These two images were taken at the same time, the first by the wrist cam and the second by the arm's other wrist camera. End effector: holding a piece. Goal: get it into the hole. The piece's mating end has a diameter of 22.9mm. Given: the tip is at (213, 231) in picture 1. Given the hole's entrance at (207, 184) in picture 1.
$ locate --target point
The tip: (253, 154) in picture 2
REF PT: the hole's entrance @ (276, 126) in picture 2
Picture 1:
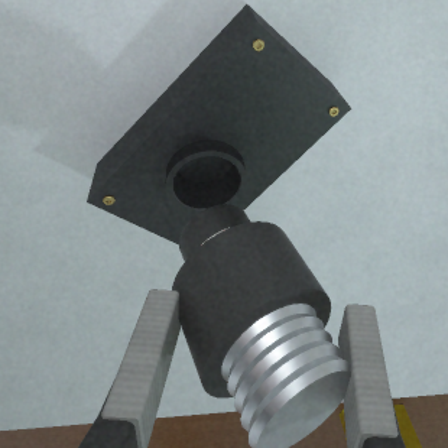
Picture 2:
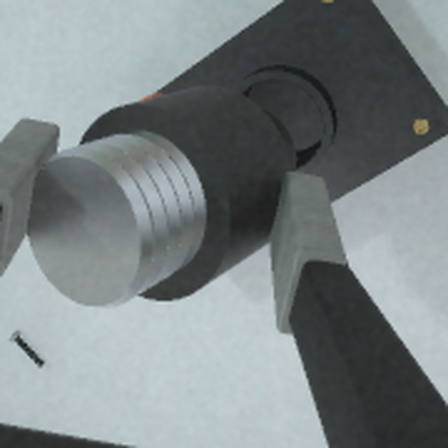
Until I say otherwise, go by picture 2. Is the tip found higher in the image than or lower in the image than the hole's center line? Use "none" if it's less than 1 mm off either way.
none
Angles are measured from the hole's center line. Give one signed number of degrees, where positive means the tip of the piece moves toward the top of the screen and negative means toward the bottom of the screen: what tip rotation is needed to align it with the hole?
4
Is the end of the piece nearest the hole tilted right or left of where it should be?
right
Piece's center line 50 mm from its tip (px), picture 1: (291, 381)
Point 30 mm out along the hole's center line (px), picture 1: (214, 246)
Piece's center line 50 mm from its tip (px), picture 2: (109, 218)
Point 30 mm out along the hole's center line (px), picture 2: (248, 163)
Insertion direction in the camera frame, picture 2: [0.26, -0.17, 0.95]
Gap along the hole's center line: 24 mm
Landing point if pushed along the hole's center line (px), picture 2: (275, 125)
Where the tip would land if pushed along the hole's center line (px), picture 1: (208, 184)
